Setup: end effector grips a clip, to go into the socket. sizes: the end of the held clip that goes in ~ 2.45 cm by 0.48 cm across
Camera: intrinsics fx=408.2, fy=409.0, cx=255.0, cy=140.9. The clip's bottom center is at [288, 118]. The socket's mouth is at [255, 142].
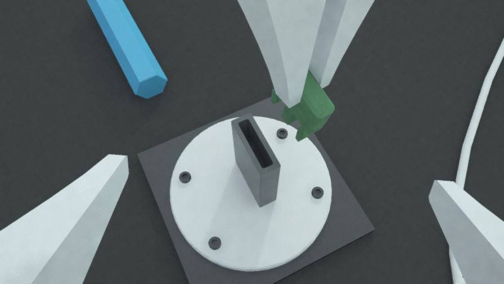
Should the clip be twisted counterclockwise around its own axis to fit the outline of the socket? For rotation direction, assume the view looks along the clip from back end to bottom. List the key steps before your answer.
Across its bottom, its midline runs from [275, 97] to [302, 139]
Matched to the socket, that would run from [277, 96] to [300, 140]
So it's rolled about 5° counterclockwise
So: No
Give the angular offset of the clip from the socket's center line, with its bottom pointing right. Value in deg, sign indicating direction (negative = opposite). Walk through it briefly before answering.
Bottom at [288, 118]
10 mm back along its center line: [292, 109]
If it were straight, that would be at [290, 105]
The difference has a component of 2.4 px right
At about 2.46 px/mm, that's 2.4 / 2.46 = 1.0 mm
Its back end leans asin(1.0 / 10) = 6° that way, so its bottom points left
So: -6
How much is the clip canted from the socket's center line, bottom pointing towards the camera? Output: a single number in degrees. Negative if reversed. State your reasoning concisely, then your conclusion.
Bottom at [288, 118]
10 mm back along its center line: [292, 109]
If it were straight, that would be at [290, 105]
The difference has a component of 3.1 px closer to the camera
At about 2.1 px/mm, that's 3.1 / 2.1 = 1.5 mm
Its back end leans asin(1.5 / 10) = 9° that way, so its bottom points farther from the camera
So: -9
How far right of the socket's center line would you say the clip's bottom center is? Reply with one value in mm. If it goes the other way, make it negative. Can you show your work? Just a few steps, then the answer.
Bottom at [288, 118], socket at [255, 142]
Gap along the axis ≈ 8.3 mm
Pushed straight in, it lands at [287, 127]
Its miss has a component of 31.1 px right
Scale that way ≈ 2.25 px/mm
Offset = 31.1 / 2.25 = 13.8 mm
So: 13.8
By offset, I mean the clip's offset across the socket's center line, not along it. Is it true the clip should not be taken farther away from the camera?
Yes
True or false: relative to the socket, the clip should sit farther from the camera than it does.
False
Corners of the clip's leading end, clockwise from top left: [270, 100], [279, 95], [307, 136], [298, 142]
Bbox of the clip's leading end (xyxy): [270, 95, 307, 142]
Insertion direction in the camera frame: [0.00, 0.45, 0.89]
